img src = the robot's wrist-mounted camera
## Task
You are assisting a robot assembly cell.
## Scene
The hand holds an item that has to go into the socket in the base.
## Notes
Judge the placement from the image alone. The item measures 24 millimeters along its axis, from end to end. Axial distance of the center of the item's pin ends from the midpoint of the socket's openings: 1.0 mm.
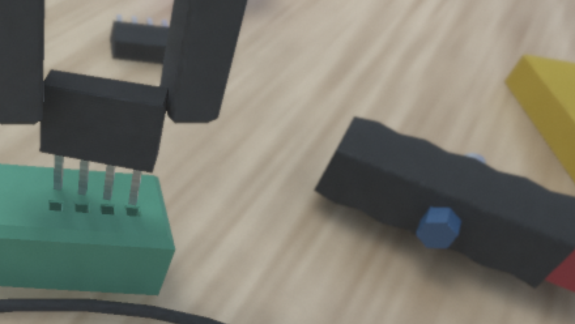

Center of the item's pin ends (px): (94, 194)
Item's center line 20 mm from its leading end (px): (103, 105)
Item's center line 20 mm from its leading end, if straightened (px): (114, 106)
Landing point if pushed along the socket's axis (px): (94, 198)
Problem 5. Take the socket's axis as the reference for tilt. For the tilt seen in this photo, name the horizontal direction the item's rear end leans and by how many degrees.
Left, 6°
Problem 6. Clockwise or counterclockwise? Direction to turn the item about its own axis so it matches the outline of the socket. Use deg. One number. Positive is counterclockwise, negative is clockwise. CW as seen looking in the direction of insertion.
18
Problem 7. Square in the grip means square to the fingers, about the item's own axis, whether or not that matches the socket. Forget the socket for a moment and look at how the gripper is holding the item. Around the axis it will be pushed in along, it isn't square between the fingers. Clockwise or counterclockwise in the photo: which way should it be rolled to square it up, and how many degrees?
counterclockwise, 18 degrees
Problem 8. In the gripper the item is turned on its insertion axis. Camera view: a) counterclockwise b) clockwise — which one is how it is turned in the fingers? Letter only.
b
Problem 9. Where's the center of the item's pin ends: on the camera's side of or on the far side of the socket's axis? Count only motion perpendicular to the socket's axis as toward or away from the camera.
Far side
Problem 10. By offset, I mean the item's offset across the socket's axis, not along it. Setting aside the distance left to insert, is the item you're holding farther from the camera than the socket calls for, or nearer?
Farther
